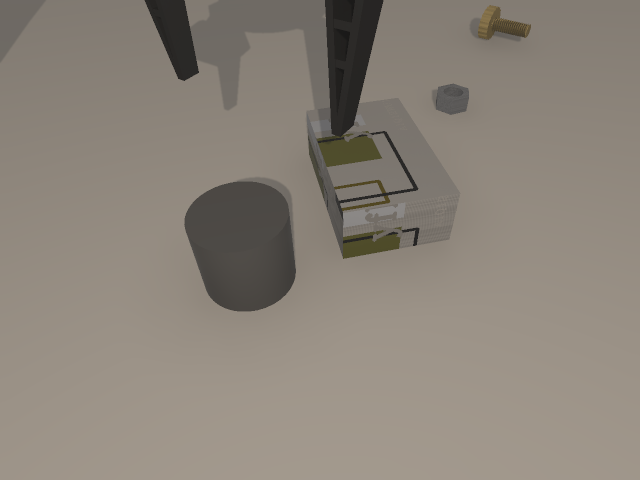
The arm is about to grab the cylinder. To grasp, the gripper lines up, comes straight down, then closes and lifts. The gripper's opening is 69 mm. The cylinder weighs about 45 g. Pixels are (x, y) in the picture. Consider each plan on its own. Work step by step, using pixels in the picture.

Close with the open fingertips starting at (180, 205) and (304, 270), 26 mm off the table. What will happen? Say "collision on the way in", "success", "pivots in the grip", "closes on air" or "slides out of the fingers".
Way in: clear.
The fingers overlap it by 12 mm from their tips.
Width at the pads: 40 mm
Once gripped, the pads press on it head-on.
Weight: about 45 g
Center of mass: (244, 246), 1 mm horizontally from the middle of where it's gripped
The pads can hold that.
Answer: success

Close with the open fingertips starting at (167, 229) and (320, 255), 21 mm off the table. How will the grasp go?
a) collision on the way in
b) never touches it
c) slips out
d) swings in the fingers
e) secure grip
Way in: clear.
The fingers overlap it by 16 mm from their tips.
Width at the pads: 40 mm
Once gripped, the pads press on it head-on.
Weight: about 45 g
Center of mass: (244, 246), 1 mm horizontally from the middle of where it's gripped
The pads can hold that.
Answer: e

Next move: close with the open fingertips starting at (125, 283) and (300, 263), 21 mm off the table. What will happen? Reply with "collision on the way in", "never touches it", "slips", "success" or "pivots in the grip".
Way in: clear.
The fingers overlap it by 16 mm from their tips.
They meet a corner or a slope.
That's too steep for friction to hold.
Answer: slips

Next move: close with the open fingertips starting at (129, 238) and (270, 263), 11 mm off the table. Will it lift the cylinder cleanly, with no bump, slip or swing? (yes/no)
Way in: a finger hits the cylinder at (260, 227).
Answer: no

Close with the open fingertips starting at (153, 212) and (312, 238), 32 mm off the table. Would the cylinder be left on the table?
Way in: clear.
The fingers overlap it by 5 mm from their tips.
Width at the pads: 41 mm
Once gripped, the pads press on it head-on.
Weight: about 45 g
Center of mass: (244, 246), 2 mm horizontally from the middle of where it's gripped
The pads can hold that.
Answer: No
